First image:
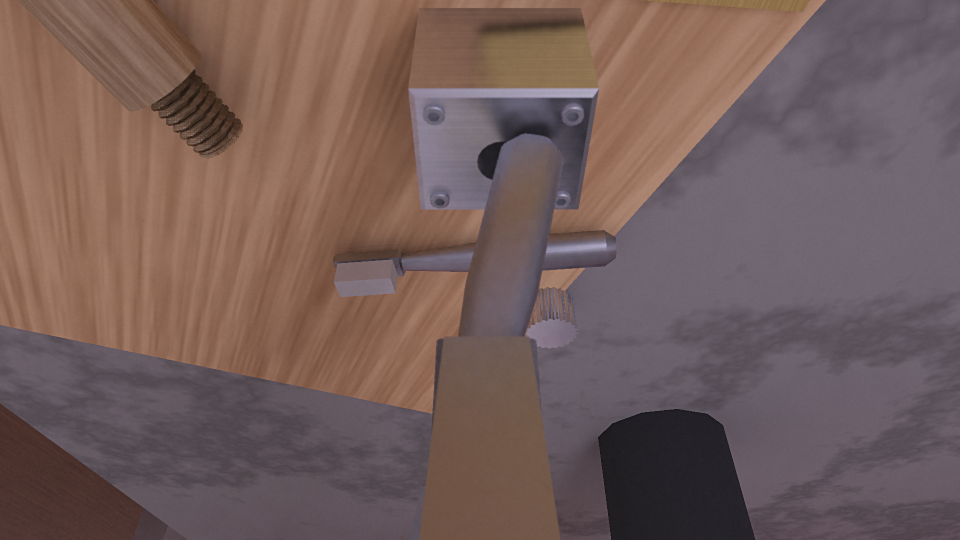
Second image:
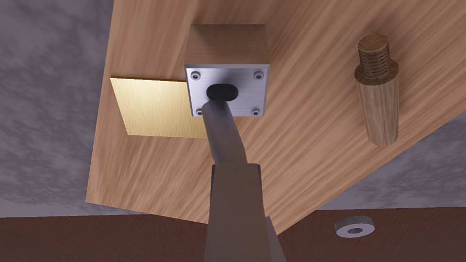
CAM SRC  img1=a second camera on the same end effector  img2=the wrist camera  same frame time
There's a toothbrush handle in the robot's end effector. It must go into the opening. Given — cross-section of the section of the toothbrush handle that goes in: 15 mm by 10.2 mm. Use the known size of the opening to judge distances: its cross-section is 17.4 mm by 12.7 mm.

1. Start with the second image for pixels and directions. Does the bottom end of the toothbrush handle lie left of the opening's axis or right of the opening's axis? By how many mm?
Left, 4.3 mm
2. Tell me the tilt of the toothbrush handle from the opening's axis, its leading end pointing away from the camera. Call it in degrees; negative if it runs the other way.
12.0
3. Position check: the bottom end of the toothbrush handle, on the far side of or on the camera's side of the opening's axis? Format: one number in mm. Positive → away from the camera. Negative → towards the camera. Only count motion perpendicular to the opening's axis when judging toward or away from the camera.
7.4
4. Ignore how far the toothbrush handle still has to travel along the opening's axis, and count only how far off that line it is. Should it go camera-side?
Yes.
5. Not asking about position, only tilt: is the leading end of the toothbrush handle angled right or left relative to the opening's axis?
Left
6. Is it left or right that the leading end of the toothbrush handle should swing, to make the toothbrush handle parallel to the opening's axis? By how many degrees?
Right, 11.6°
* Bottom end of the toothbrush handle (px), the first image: (534, 143)
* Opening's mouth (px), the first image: (512, 162)
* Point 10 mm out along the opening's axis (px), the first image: (514, 189)
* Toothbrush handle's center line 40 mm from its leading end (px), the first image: (500, 290)
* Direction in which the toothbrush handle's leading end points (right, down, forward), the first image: [0.22, -0.85, 0.48]
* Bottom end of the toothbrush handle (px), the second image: (213, 104)
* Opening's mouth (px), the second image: (222, 92)
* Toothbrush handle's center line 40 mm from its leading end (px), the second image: (228, 153)
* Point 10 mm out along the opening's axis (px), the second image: (221, 106)
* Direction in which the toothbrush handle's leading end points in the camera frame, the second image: [-0.22, -0.61, 0.76]
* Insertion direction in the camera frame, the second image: [0.00, -0.76, 0.65]
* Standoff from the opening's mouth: 1.8 mm
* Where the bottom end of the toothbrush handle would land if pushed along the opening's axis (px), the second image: (213, 102)
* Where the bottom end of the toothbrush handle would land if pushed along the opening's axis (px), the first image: (534, 138)
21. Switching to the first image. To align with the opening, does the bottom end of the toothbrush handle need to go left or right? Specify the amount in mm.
Left, 5.6 mm
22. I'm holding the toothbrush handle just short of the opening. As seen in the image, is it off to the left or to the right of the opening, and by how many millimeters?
To the right, 5.6 mm
